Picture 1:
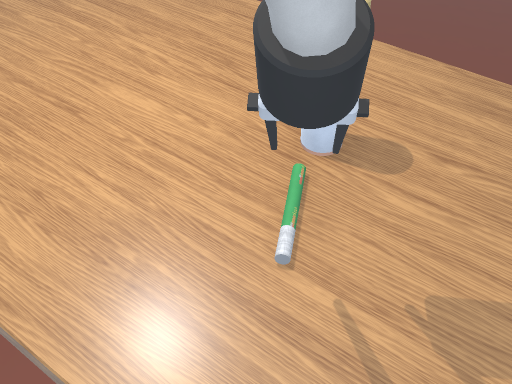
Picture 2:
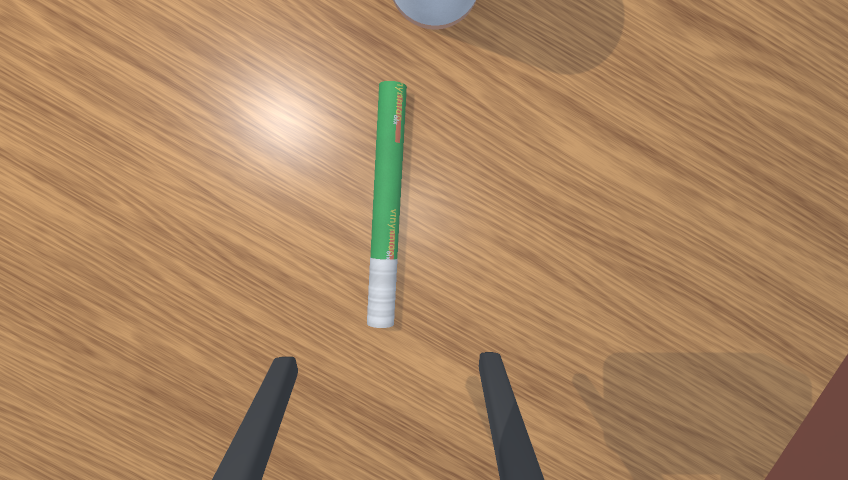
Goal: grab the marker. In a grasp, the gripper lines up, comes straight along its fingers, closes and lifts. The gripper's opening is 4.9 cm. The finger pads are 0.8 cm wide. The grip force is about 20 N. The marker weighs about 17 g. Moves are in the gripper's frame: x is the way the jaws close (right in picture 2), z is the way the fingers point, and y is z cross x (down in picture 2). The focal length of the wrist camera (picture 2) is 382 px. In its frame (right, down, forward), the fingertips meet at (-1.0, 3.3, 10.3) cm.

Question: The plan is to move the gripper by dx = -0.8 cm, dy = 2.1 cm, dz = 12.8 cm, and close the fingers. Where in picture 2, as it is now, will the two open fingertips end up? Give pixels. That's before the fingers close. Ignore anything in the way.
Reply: (348, 223) and (431, 222)

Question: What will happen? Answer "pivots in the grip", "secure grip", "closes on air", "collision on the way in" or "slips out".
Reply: secure grip
